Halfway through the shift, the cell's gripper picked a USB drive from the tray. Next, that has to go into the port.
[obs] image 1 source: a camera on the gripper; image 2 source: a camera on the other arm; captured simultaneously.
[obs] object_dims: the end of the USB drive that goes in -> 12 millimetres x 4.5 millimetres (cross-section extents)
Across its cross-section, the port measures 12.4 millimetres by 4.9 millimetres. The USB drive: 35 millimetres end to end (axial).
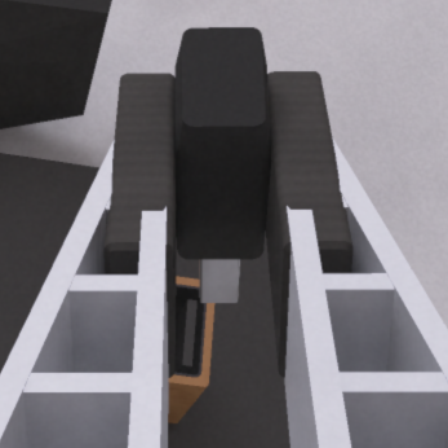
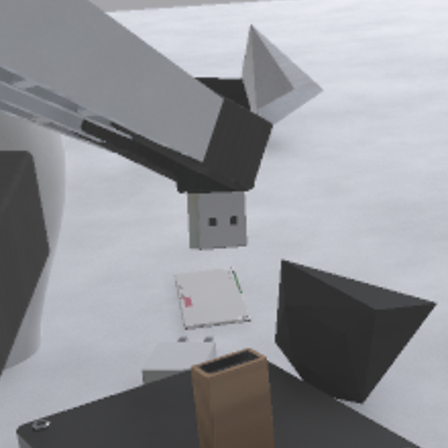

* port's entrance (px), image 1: x=184, y=330
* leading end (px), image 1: x=218, y=260
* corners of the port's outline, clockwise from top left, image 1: x=170, y=285, x=205, y=290, x=198, y=375, x=163, y=370
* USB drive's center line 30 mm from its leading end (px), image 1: x=222, y=109
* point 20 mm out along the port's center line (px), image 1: x=213, y=284
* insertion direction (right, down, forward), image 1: [-0.15, 0.34, 0.93]
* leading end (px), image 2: x=218, y=247
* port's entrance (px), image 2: x=228, y=362
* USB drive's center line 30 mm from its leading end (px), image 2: x=211, y=105
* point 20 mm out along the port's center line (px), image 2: x=220, y=277
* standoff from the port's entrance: 26.2 mm
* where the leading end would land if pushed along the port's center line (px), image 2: x=230, y=360
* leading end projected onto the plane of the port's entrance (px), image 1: x=179, y=323

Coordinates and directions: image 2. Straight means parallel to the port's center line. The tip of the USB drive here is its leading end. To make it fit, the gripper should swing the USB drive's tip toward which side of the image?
Right

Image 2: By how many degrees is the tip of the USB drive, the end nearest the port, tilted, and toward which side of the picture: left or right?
3° to the left

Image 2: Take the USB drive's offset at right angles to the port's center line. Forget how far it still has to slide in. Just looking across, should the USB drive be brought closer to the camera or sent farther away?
closer

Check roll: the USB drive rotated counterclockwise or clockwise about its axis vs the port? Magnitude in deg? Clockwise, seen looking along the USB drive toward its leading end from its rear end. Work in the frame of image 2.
counterclockwise, 4°

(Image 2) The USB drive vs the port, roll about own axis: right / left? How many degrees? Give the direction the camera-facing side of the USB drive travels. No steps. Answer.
right, 4°

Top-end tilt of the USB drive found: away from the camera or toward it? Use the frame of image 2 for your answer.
The top end is tilted 15° away from the camera.

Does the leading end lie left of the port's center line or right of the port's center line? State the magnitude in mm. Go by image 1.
left, 0.7 mm

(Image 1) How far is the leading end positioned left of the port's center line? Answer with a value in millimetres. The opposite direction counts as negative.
0.7

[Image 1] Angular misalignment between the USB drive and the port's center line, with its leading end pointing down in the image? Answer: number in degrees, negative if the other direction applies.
11

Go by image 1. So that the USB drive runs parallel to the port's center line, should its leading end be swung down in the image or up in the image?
up
